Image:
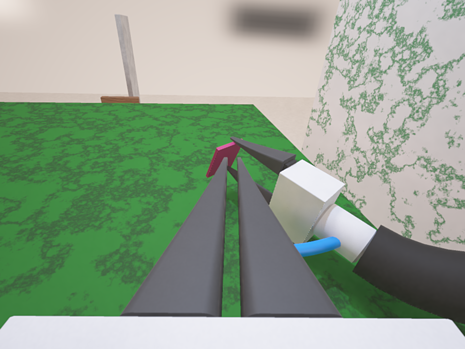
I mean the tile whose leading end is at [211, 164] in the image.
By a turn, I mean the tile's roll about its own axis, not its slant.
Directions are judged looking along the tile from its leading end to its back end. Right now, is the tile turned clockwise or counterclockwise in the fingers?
Clockwise

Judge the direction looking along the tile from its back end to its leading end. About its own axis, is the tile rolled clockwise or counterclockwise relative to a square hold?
Counterclockwise

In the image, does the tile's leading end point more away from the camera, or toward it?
Toward
